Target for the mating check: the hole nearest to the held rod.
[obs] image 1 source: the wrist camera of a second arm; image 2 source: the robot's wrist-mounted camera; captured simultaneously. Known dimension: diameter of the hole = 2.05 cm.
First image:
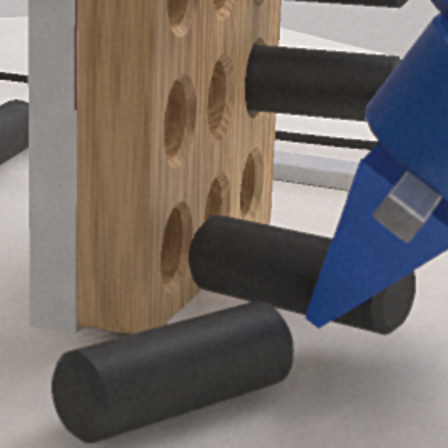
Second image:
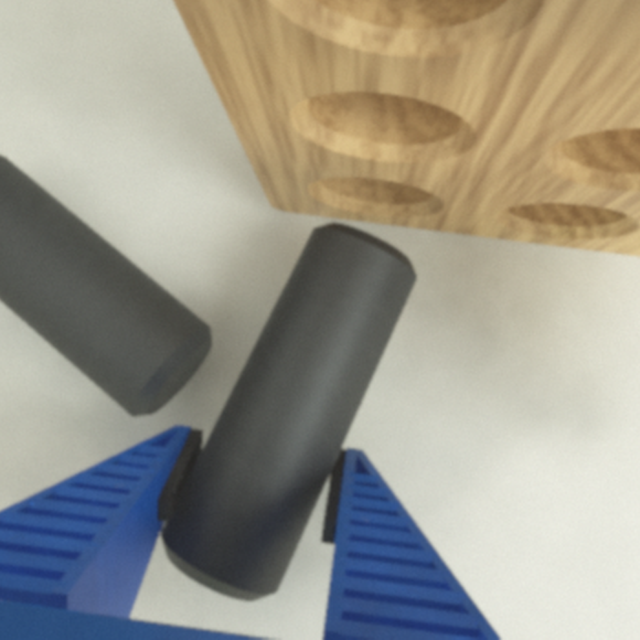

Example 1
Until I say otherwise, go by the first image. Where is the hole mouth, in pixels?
[177, 247]
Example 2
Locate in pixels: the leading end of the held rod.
[206, 251]
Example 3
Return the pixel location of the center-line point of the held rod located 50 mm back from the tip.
[375, 289]
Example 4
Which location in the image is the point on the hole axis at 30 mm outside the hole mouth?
[287, 262]
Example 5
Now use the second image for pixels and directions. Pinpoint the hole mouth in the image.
[375, 198]
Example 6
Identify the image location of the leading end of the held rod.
[369, 244]
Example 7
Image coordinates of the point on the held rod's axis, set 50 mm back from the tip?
[234, 530]
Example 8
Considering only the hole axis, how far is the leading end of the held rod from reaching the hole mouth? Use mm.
8.3 mm
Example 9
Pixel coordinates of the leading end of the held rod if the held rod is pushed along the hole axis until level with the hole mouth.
[375, 198]
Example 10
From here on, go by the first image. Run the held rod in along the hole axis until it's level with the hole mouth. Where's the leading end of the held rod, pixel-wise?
[176, 247]
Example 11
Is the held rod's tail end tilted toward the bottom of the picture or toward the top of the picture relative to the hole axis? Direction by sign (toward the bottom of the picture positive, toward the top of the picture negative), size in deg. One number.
4.3
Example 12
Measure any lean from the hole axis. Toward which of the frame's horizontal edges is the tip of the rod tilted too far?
Toward the top edge
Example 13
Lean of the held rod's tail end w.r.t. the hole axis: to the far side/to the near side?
Near side
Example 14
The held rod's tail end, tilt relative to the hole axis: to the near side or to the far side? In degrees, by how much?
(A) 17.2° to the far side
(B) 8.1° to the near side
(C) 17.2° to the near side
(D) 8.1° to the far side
C
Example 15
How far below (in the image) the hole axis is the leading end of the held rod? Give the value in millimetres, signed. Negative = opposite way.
0.0
